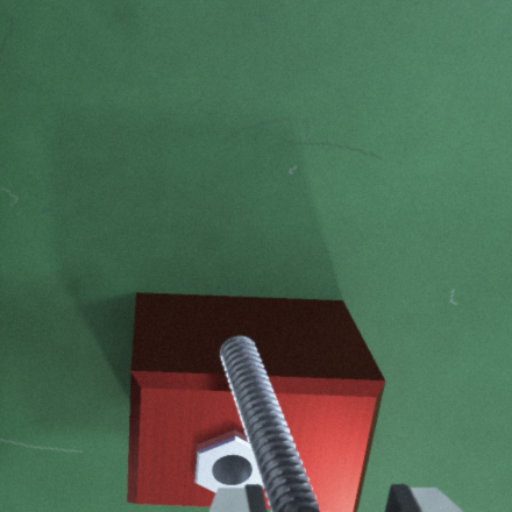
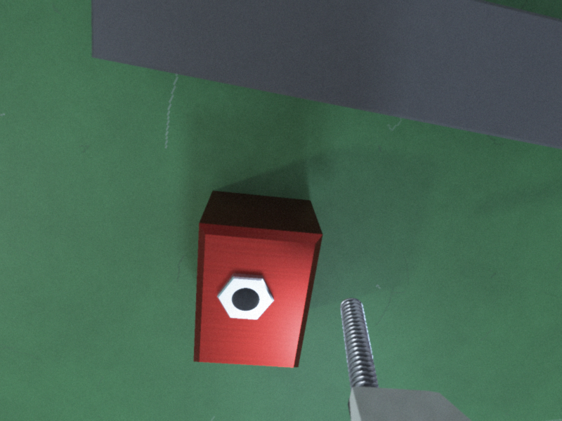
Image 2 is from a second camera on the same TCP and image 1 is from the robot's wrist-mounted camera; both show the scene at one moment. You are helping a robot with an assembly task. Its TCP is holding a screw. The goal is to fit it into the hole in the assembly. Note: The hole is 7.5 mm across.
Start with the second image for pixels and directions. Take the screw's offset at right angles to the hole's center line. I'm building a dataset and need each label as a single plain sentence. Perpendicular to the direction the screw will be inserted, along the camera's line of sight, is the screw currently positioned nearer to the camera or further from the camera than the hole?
It is positioned further from the camera.
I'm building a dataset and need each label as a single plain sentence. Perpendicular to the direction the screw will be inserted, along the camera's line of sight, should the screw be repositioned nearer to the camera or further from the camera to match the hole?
It should be repositioned nearer to the camera.
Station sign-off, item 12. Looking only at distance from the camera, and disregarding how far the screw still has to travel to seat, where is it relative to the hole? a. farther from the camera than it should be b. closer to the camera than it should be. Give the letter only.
a
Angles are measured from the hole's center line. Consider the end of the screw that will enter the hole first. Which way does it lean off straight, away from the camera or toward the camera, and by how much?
Toward the camera, 7°
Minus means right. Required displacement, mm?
27.5 mm
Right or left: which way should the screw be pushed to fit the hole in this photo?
It should be pushed to the left.
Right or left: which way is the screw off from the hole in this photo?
It's off to the right.
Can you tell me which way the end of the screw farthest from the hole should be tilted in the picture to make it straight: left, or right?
Right
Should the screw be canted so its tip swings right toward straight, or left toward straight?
Left
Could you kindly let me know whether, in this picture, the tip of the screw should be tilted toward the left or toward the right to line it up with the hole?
The tip should be tilted toward the left.
